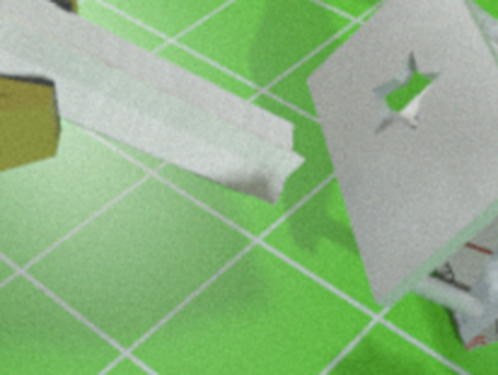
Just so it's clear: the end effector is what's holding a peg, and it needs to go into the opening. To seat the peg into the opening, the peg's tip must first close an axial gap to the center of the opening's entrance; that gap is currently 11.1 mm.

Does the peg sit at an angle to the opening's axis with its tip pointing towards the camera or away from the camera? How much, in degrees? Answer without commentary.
Away, 1 deg

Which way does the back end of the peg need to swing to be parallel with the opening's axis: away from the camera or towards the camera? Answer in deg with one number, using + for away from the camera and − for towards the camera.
+1

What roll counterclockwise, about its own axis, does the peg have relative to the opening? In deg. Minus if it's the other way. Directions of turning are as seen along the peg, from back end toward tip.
-16

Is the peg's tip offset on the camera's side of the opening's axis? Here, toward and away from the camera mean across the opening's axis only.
No
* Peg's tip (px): (276, 167)
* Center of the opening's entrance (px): (402, 95)
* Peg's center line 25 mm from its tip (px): (188, 126)
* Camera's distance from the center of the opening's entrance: 23.1 cm
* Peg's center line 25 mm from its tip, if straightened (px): (189, 123)
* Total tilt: 2 deg
